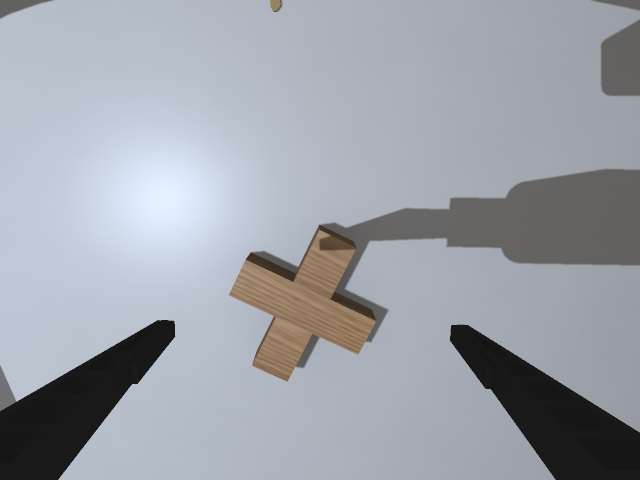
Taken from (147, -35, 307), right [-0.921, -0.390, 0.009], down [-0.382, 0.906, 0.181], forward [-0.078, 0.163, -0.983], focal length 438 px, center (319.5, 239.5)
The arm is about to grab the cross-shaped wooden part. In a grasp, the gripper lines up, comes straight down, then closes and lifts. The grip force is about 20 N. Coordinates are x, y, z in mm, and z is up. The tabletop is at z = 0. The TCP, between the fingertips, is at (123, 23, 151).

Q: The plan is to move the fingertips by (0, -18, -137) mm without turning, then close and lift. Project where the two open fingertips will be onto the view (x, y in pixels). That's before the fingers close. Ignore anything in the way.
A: (249, 228) and (401, 231)

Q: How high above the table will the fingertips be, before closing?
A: 15 mm

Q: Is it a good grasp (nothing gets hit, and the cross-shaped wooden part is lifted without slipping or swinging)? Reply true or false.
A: false

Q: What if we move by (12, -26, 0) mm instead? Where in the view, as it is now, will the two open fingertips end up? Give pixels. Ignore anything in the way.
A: (168, 252) and (451, 257)

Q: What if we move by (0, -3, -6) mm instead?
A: (183, 315) and (448, 319)

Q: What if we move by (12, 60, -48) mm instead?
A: (143, 387) and (348, 390)

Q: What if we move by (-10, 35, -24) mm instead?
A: (187, 385) and (419, 388)

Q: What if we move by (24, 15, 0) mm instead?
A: (100, 340) and (374, 344)

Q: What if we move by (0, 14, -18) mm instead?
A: (178, 340) and (422, 344)

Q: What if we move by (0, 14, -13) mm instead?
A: (173, 347) and (424, 350)

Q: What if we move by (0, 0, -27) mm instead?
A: (195, 304) and (431, 308)
